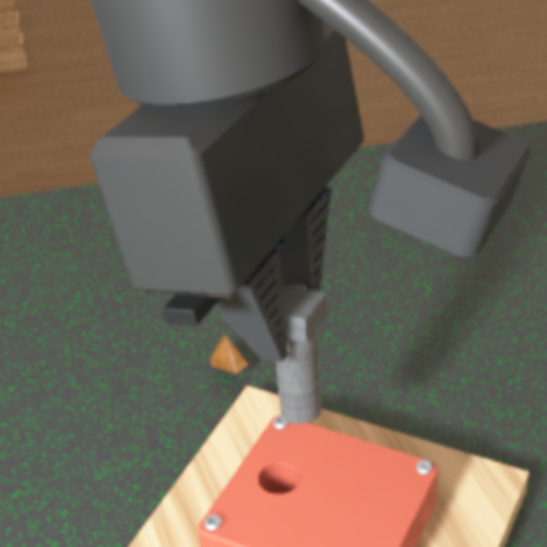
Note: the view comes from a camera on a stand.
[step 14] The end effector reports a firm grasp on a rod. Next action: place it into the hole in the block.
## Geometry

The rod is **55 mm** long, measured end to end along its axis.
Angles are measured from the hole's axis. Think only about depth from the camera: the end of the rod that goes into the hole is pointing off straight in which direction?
Toward the camera

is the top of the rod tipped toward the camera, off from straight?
no

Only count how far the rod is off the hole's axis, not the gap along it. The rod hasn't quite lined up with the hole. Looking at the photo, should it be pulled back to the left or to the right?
It should be pulled back to the left.

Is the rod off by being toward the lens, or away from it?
Away from the lens, 8 mm.

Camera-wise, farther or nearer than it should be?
Farther

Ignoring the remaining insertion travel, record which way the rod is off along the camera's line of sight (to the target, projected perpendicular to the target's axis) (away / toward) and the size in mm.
Away, 8 mm

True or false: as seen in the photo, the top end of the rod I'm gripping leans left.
True

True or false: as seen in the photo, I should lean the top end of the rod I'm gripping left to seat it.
False
